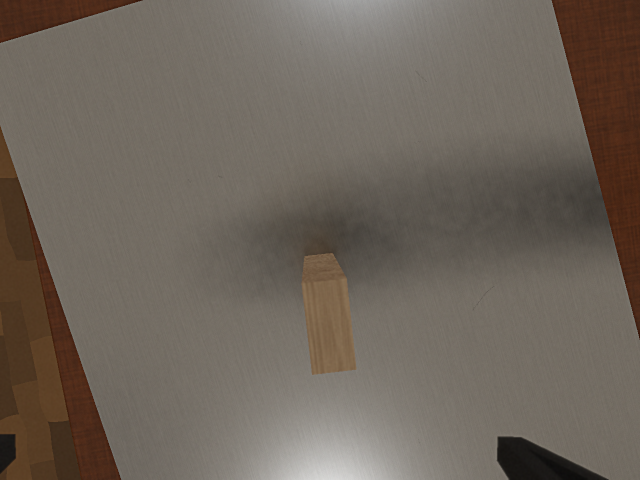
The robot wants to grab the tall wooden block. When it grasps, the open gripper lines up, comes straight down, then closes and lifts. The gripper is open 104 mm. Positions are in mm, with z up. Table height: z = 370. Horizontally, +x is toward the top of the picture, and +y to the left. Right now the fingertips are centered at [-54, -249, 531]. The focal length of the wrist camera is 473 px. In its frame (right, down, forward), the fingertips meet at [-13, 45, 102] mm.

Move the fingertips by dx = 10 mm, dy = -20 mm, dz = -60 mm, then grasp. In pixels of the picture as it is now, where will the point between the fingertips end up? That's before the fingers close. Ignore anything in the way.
[337, 330]

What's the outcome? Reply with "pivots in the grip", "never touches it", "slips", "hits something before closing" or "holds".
never touches it

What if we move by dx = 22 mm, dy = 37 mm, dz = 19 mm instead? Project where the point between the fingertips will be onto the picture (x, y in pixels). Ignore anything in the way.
[33, 376]

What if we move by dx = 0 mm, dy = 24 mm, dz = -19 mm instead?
[174, 410]

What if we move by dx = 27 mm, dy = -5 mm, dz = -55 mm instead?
[291, 283]

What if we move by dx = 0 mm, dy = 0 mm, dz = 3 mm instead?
[258, 453]

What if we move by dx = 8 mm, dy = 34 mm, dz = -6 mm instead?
[111, 399]
